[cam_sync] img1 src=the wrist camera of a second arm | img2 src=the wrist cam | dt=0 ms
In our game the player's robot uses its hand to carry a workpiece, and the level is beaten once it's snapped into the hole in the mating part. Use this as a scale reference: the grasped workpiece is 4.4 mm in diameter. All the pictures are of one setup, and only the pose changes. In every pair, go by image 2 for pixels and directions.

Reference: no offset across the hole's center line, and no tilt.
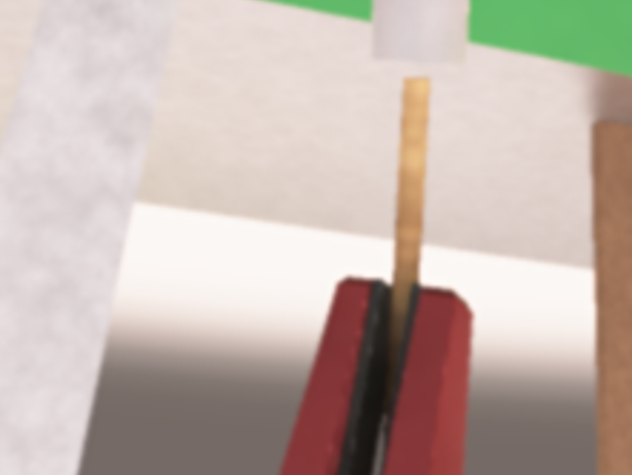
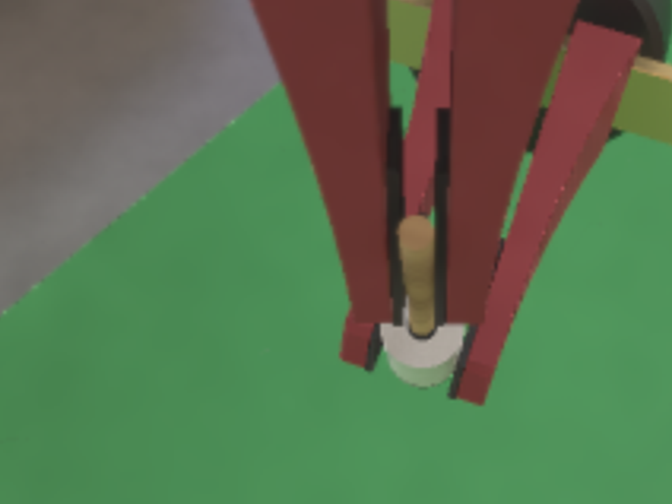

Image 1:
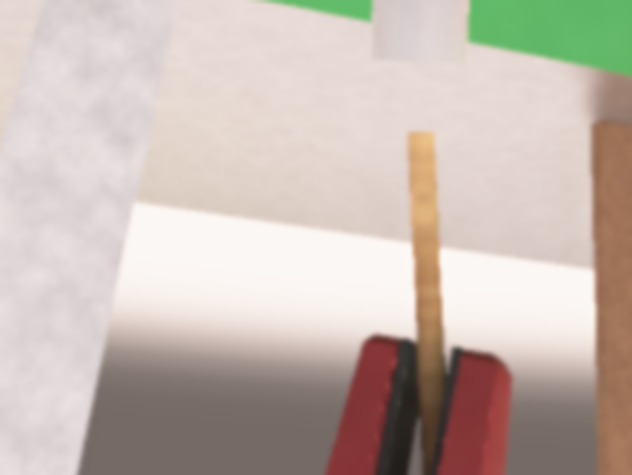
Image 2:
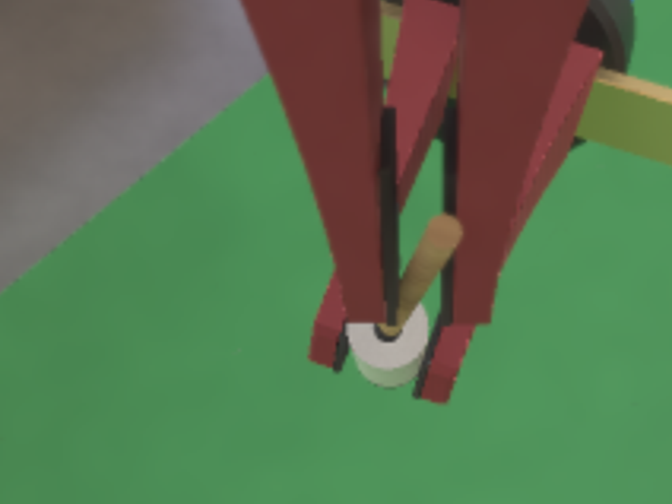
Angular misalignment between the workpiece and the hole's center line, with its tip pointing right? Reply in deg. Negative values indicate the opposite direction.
-6.3

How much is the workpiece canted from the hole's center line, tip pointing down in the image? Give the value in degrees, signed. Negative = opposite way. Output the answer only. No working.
0.2
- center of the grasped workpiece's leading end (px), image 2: (391, 323)
